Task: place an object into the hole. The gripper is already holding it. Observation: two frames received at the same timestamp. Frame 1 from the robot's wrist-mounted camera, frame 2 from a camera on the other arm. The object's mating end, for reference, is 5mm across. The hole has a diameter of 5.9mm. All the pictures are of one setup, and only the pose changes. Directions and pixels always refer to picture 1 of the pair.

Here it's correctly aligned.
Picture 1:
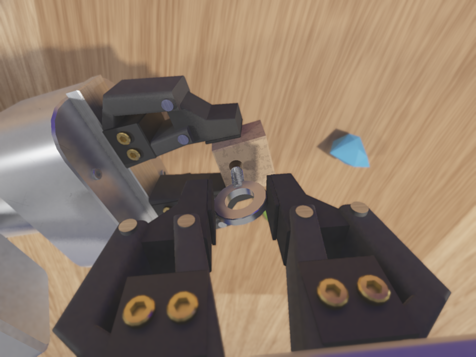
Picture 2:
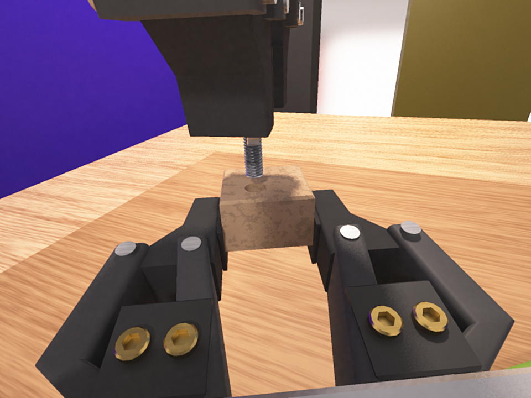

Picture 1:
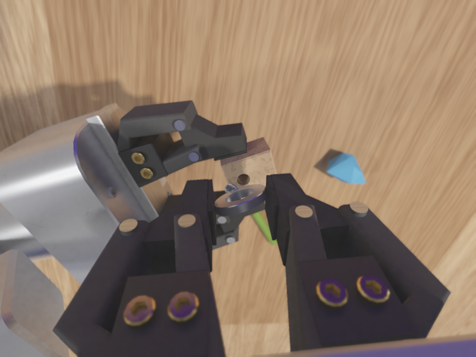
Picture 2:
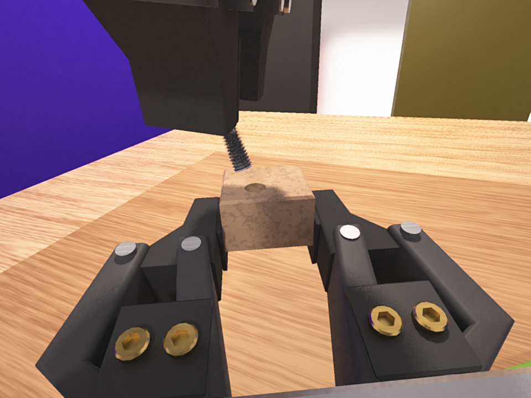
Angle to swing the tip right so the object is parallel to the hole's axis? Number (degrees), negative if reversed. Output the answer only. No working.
10
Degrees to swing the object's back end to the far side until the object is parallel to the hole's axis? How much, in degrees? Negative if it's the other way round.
19
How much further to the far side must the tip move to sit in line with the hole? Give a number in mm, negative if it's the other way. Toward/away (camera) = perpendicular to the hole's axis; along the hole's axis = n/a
2
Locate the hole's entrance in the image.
[243, 179]
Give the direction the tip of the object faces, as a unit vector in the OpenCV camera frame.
[-0.22, -0.15, 0.96]

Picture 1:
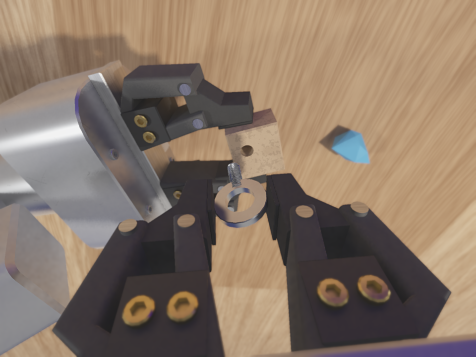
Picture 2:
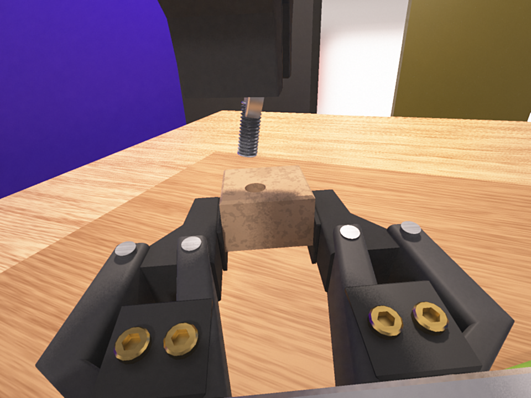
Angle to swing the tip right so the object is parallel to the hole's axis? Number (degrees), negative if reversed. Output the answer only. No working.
4
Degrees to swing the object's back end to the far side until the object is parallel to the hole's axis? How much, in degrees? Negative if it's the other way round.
-9
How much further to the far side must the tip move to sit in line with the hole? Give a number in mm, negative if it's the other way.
1
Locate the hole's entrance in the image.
[247, 150]
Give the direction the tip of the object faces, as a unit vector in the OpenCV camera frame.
[-0.15, -0.70, 0.70]

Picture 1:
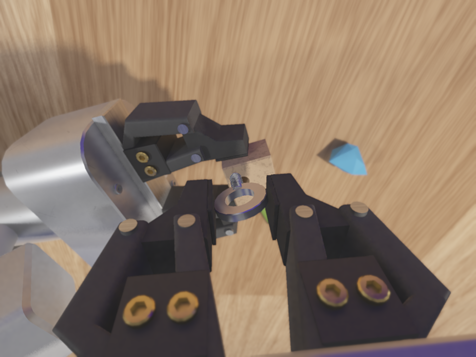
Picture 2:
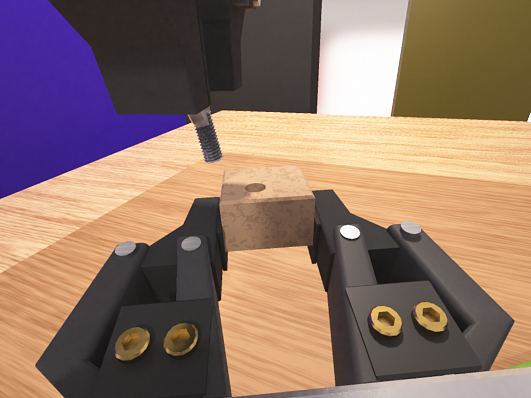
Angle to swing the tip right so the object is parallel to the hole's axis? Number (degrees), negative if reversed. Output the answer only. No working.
3
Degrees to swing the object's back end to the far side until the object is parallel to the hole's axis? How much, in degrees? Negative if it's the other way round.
10
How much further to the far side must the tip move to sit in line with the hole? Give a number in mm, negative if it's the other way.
10
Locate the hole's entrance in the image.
[243, 181]
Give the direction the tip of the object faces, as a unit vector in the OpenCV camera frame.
[-0.11, -0.44, 0.89]

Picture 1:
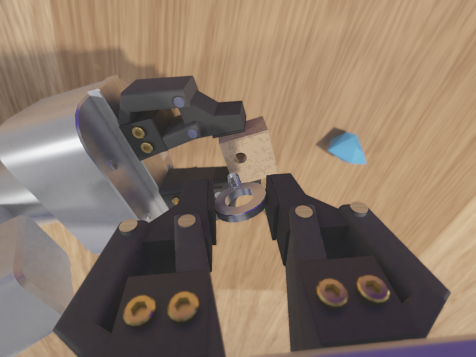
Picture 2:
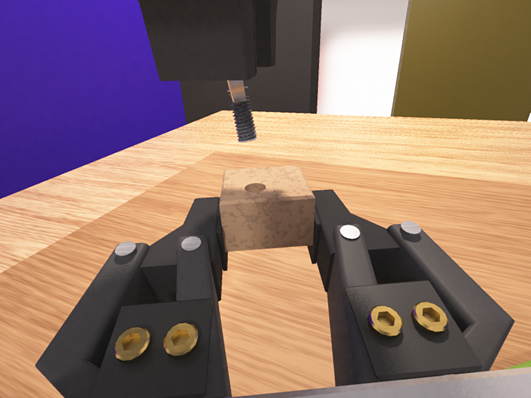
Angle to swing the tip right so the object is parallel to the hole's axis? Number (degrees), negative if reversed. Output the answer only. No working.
6
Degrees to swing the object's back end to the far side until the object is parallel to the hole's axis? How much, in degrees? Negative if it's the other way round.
9
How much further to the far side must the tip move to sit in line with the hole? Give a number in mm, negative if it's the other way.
1
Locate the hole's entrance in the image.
[240, 158]
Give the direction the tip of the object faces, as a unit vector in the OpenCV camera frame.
[-0.16, -0.45, 0.88]

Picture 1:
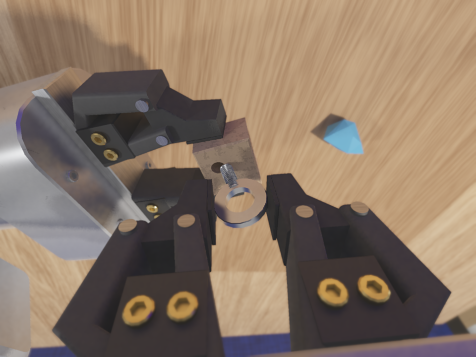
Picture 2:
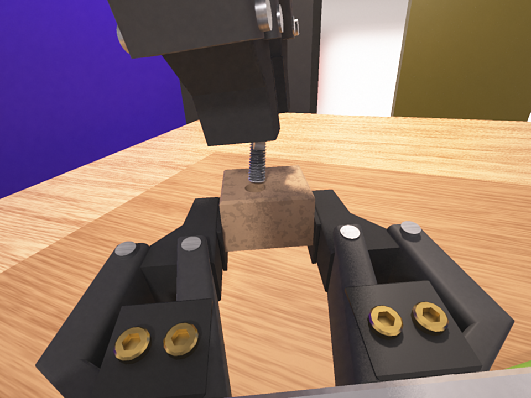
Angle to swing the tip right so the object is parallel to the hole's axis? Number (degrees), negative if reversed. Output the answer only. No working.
14
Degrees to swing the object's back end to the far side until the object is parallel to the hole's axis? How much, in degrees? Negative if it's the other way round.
-2
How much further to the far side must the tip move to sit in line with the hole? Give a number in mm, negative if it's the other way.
0
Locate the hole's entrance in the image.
[218, 167]
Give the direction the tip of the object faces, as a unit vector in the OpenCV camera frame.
[-0.31, -0.67, 0.67]
